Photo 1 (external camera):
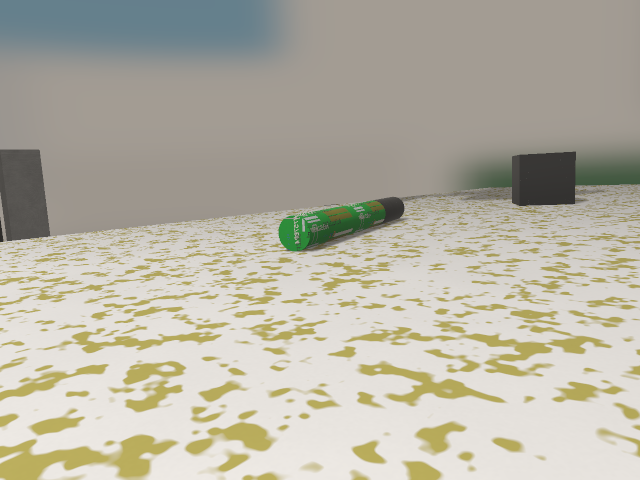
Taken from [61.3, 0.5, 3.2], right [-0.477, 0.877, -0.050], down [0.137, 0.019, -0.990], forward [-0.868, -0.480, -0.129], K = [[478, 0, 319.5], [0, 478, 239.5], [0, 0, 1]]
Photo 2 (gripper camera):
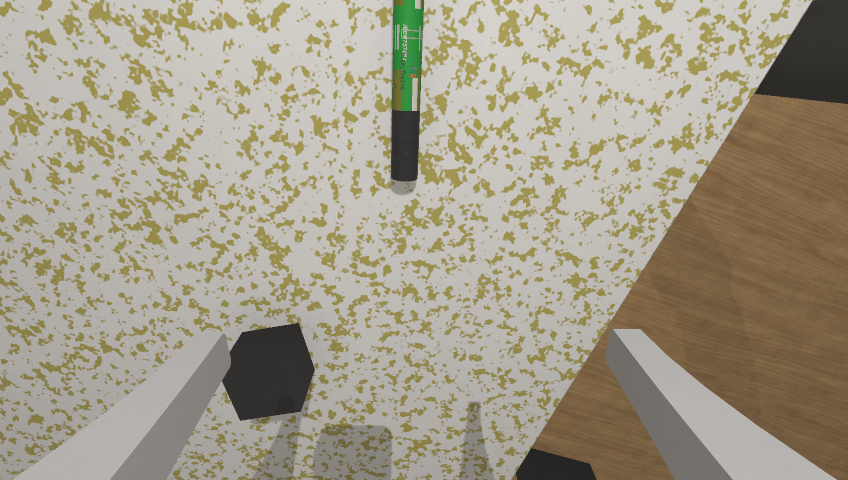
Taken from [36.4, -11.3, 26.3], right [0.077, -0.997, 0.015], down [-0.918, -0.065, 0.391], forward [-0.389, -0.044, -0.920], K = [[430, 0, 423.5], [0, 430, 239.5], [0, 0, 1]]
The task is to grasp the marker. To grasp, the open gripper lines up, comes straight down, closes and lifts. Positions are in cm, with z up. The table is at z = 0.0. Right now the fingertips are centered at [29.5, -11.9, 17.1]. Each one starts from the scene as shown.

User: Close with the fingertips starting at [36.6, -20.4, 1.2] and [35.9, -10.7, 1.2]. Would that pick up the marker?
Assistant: No

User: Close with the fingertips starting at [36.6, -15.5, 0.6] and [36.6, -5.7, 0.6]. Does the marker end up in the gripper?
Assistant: Yes

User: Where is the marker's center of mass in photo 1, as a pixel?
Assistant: [355, 218]

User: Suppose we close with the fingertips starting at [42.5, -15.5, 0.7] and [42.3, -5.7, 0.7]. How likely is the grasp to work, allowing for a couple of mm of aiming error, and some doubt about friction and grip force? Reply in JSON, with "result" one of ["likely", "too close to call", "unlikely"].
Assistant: {"result": "likely"}

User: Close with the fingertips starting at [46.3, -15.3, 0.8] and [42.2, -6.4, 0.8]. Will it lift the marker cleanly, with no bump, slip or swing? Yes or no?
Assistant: No

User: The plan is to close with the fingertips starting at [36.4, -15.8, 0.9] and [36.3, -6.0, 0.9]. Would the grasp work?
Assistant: Yes

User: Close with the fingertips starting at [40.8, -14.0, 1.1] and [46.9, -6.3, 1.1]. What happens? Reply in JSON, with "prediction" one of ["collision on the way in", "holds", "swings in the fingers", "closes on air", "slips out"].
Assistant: {"prediction": "slips out"}

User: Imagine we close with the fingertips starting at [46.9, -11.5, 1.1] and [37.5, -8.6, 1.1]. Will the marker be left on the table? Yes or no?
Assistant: Yes

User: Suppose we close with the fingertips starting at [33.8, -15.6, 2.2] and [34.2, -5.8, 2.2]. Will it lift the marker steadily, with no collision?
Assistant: No

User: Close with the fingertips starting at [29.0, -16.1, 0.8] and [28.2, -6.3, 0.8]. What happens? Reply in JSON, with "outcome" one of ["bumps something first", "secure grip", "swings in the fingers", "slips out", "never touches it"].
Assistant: {"outcome": "never touches it"}

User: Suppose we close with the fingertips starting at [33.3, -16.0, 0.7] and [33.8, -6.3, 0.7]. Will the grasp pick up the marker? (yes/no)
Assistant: yes

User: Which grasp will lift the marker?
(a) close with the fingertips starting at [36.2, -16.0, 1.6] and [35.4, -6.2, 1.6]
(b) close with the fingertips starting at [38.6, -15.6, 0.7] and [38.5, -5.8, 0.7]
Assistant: (b)
